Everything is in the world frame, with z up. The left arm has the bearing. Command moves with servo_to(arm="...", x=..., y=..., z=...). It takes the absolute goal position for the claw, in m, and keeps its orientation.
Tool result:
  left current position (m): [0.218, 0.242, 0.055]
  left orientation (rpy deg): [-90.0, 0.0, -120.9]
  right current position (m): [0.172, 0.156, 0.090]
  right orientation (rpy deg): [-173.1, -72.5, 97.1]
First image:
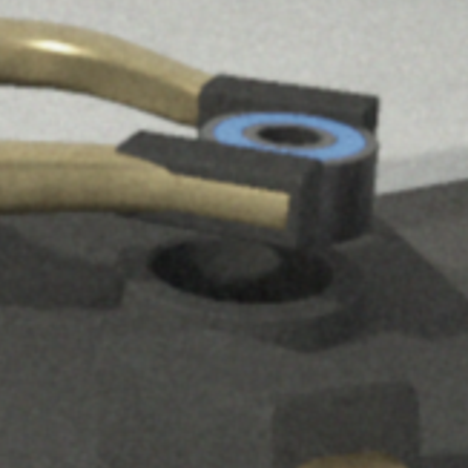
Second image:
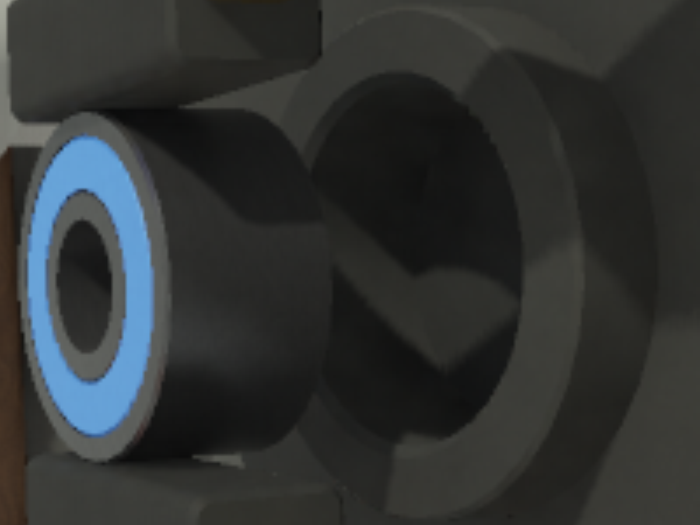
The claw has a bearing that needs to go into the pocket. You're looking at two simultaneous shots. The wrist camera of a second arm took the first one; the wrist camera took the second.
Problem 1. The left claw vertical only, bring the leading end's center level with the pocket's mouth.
servo_to(arm="left", x=0.218, y=0.242, z=0.046)
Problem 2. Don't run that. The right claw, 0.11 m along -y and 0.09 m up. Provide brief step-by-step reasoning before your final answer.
Now at [0.172, 0.156, 0.090]
Move by [0.000, -0.110, 0.090]
x: 0.172 + 0.000 = 0.172
y: 0.156 - 0.110 = 0.046
z: 0.090 + 0.090 = 0.180
Answer: servo_to(arm="right", x=0.172, y=0.046, z=0.180)
